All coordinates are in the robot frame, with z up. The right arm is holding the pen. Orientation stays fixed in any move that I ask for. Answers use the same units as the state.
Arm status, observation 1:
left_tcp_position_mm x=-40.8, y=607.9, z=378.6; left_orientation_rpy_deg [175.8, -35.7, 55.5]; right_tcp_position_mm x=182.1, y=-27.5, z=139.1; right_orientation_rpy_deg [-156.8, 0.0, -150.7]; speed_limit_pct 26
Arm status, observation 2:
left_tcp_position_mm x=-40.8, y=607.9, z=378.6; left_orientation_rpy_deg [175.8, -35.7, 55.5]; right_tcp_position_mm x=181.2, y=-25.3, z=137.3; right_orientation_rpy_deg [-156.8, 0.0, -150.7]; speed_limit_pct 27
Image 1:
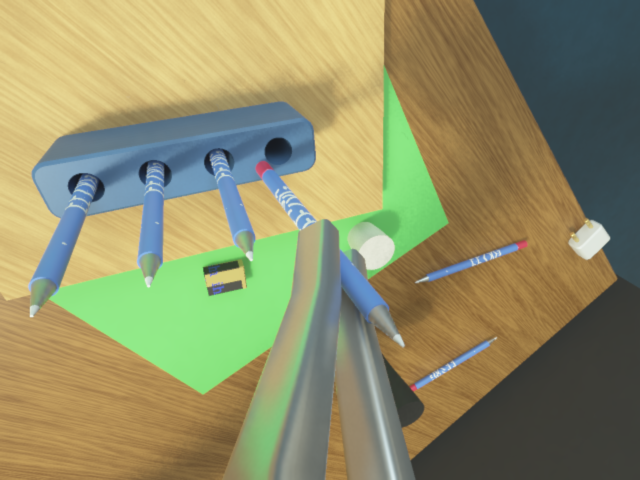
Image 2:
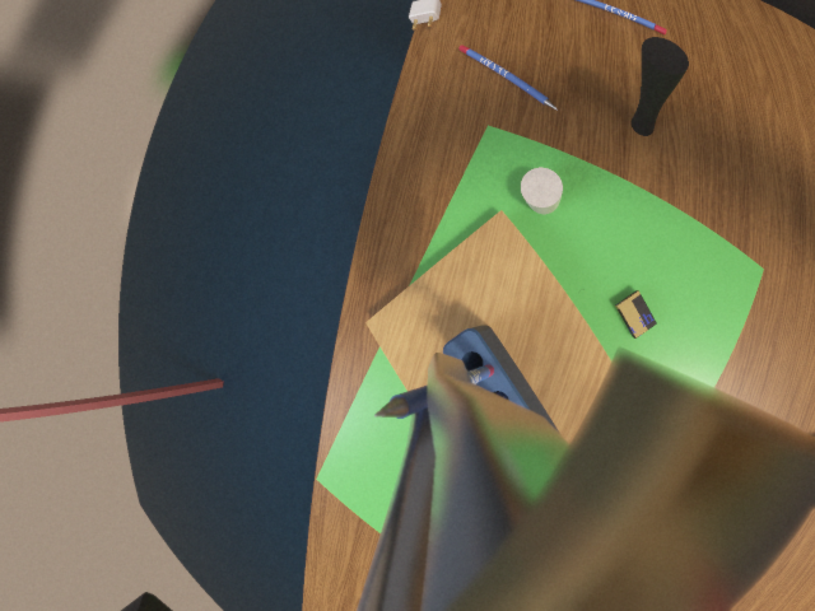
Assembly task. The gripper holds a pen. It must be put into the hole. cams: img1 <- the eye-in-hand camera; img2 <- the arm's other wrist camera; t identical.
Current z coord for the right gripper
137.3 mm

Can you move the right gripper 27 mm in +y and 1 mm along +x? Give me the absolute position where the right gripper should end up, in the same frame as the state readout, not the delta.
x=182.2, y=1.7, z=137.3
